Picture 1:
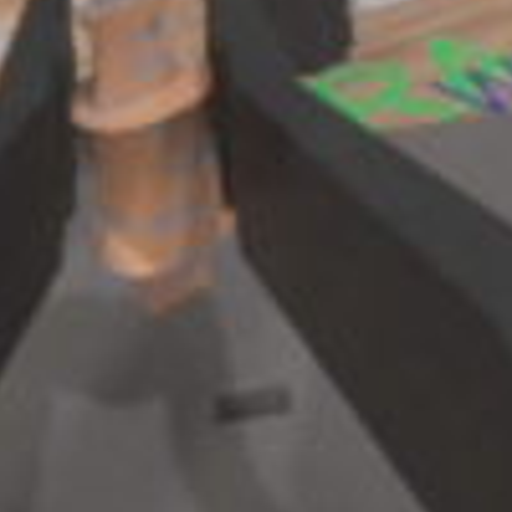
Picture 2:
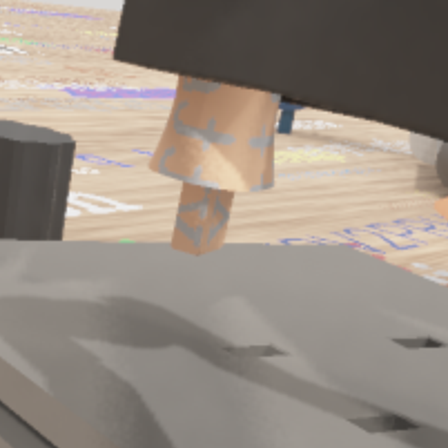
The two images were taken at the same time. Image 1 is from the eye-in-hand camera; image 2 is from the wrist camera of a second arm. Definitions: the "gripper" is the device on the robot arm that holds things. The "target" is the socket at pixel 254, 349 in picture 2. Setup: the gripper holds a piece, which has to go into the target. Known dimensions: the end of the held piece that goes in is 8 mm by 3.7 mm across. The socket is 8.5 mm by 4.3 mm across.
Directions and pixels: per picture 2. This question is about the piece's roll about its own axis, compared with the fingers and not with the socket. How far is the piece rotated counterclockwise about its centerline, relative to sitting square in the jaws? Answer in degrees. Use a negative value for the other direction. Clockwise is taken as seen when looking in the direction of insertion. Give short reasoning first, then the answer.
Across its bottom, its midline runs from (183, 244) to (210, 252)
Square in the fingers, that would run from (188, 243) to (205, 252)
So it's rolled about 30° counterclockwise
Answer: +30
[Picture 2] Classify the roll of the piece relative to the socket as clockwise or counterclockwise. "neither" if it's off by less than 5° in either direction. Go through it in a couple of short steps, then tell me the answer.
Across its bottom, its midline runs from (183, 244) to (210, 252)
Matched to the socket, that would run from (188, 243) to (205, 252)
So it's rolled about 30° counterclockwise
Answer: Counterclockwise
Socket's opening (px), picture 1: (252, 401)
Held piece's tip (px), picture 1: (171, 291)
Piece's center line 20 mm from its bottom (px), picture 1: (147, 142)
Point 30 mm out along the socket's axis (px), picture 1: (217, 173)
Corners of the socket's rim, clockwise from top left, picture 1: (214, 393), (286, 381), (292, 410), (218, 421)
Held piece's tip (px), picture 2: (196, 248)
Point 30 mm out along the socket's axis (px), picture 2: (310, 103)
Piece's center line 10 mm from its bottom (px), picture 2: (213, 165)
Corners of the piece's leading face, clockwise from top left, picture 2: (170, 248), (196, 240), (222, 247), (197, 256)
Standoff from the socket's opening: 11.3 mm
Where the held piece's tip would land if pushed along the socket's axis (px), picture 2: (180, 335)
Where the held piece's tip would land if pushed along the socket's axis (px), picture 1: (185, 371)
